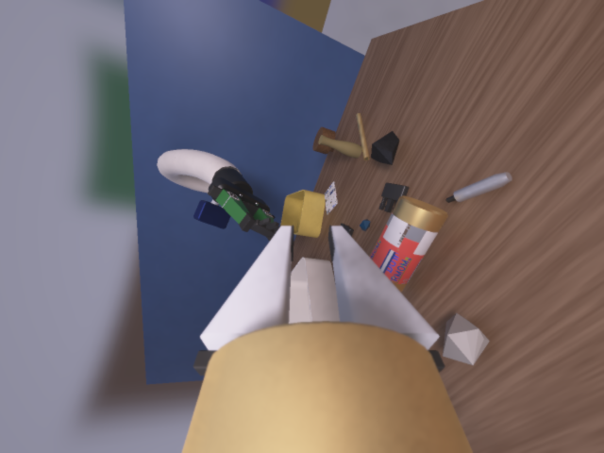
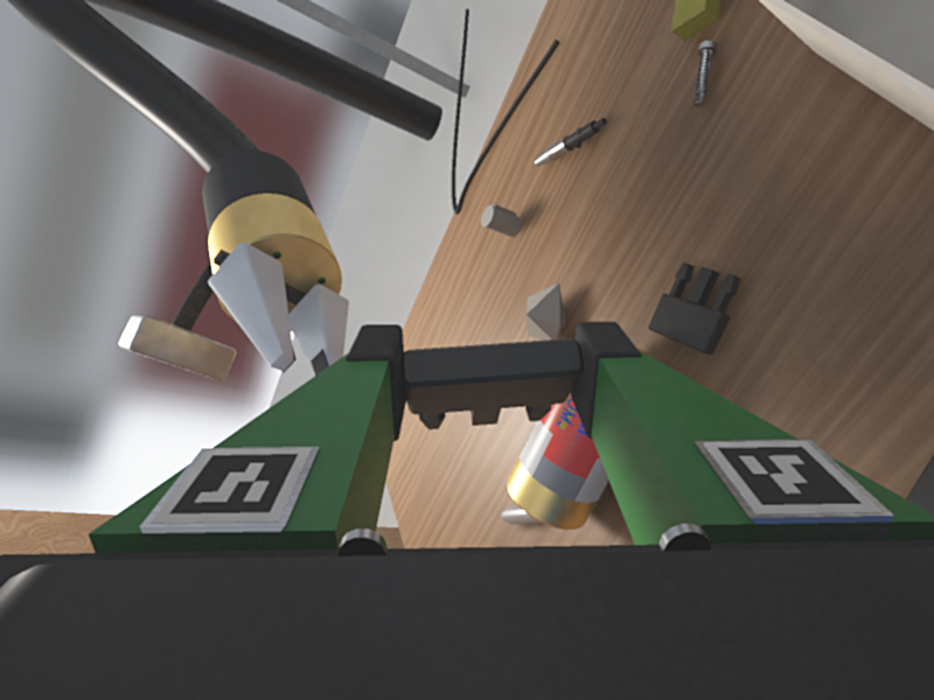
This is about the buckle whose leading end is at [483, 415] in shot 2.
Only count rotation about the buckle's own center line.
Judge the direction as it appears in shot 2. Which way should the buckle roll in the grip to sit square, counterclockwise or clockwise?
Clockwise
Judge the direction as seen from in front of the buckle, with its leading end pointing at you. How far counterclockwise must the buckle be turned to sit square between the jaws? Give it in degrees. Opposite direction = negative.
+4
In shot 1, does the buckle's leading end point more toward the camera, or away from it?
Toward
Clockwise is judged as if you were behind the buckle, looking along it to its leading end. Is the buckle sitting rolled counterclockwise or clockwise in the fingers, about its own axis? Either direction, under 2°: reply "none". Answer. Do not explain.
Counterclockwise
